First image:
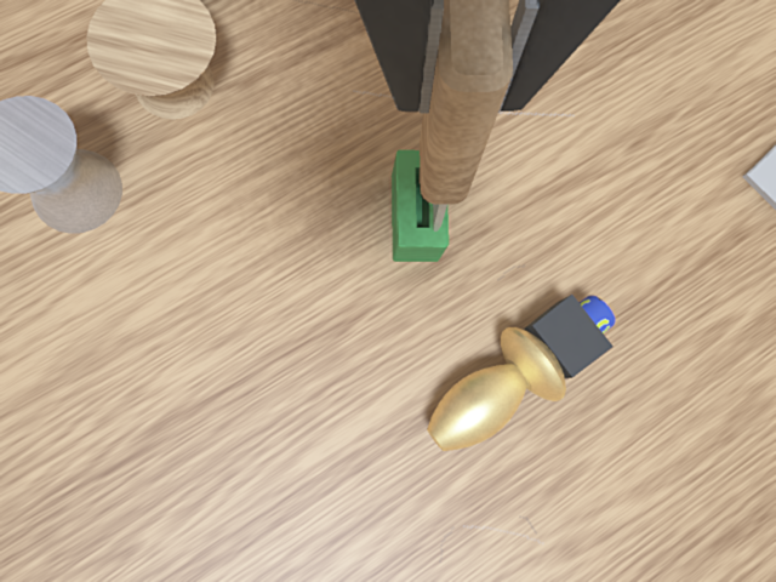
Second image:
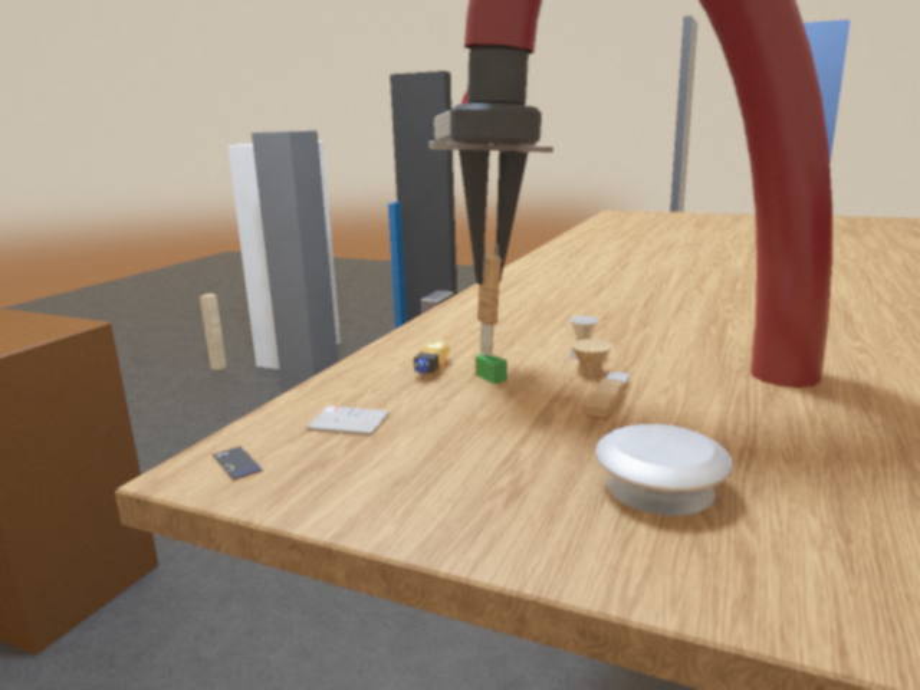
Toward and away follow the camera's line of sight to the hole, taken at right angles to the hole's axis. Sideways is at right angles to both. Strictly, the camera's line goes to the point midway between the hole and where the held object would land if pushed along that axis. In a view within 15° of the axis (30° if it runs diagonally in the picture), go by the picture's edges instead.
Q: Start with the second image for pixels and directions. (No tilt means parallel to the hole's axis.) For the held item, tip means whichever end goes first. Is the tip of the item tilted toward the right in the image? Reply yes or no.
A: no
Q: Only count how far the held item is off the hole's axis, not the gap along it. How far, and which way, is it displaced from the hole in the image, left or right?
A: 5 mm left
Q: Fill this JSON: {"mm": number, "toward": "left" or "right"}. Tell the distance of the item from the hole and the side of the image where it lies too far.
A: {"mm": 5, "toward": "left"}
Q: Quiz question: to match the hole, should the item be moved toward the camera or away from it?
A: Toward it
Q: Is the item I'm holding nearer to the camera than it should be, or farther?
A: It's farther than it should be.
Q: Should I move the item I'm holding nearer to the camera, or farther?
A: I should move it nearer.
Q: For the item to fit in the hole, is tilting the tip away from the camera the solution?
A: Yes
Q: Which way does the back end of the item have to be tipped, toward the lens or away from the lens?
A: Toward the lens
